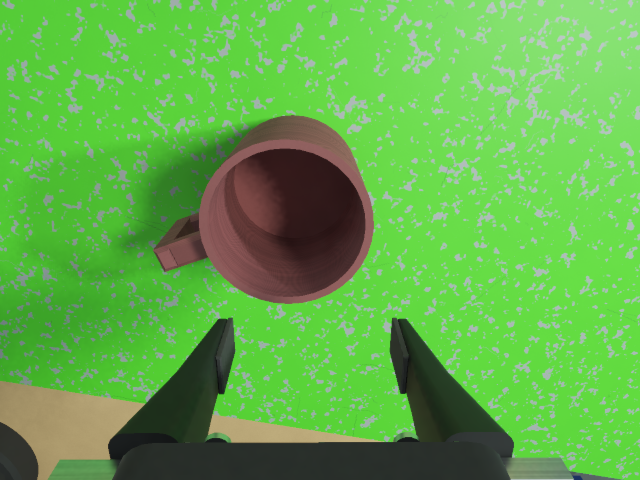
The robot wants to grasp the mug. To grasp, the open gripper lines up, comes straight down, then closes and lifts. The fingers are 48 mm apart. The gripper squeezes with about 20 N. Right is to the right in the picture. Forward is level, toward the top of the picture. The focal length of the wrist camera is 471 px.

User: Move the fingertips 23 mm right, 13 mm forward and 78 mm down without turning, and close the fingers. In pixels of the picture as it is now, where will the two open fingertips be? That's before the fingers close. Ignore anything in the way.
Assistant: [309, 213] and [415, 213]

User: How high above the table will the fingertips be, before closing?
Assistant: 58 mm

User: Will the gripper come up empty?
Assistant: No.
